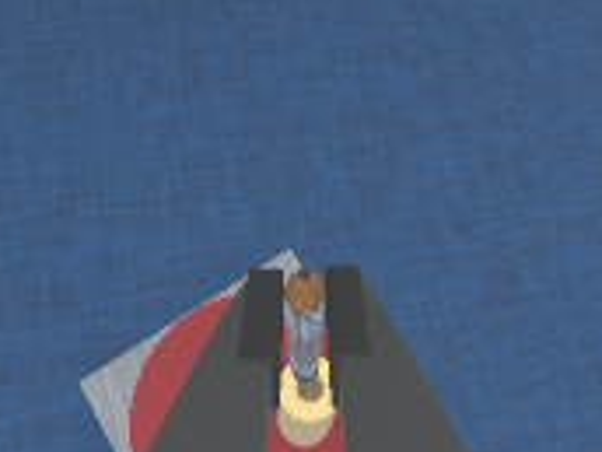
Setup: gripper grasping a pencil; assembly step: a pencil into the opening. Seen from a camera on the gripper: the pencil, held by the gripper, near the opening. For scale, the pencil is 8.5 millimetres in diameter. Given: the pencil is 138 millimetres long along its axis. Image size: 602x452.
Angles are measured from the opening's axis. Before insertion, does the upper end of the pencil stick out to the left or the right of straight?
left

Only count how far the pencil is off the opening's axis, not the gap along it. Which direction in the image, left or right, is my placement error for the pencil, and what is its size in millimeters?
Left, 2.6 mm

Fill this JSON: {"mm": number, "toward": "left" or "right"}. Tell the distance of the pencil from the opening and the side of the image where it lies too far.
{"mm": 2.6, "toward": "left"}

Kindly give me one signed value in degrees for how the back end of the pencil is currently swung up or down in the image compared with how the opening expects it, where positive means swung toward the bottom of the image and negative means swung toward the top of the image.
+6°

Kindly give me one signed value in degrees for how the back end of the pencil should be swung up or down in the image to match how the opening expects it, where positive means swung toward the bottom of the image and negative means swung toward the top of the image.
-6°

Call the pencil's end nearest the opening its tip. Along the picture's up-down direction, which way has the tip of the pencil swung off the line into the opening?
Upward
